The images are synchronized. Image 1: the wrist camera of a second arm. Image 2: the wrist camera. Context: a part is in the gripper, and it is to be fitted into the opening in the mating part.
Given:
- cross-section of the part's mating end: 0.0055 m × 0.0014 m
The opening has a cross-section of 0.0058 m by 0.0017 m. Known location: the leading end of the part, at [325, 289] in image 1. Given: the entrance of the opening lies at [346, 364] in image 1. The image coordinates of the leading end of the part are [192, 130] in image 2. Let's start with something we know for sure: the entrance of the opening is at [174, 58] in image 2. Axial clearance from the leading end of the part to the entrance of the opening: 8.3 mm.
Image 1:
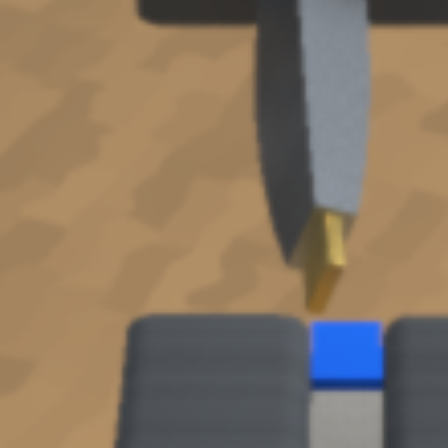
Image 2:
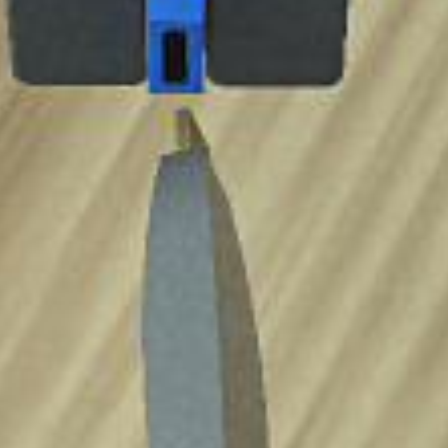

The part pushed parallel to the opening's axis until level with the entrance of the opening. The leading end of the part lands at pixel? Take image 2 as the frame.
[194, 58]
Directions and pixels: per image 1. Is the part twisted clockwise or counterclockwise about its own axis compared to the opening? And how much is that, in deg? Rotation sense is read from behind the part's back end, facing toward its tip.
Counterclockwise, 20°
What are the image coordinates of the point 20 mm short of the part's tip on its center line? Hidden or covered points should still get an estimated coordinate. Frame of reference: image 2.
[202, 312]
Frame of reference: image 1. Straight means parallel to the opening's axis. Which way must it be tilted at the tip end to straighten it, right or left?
left
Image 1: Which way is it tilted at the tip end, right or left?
right
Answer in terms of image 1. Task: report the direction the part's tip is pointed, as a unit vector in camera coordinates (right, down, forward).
[0.04, 0.69, -0.72]
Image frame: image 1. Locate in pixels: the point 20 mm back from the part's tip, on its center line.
[314, 123]
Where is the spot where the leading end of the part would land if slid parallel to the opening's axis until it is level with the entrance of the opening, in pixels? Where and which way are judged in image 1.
[324, 364]
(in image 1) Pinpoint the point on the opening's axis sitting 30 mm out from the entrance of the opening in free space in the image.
[347, 115]
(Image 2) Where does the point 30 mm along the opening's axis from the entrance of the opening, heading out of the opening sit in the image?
[166, 333]
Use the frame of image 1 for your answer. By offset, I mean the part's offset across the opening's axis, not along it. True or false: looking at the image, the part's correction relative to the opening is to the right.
True
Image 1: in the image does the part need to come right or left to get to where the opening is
right
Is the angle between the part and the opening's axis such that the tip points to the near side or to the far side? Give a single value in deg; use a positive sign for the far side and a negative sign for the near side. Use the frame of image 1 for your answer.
2
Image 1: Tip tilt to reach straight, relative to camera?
2° toward the camera.
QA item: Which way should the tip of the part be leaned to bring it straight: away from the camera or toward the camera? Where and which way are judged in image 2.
The tip should be leaned 2° toward the camera.
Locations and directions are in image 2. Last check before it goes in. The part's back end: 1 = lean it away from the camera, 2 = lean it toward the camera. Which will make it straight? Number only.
1
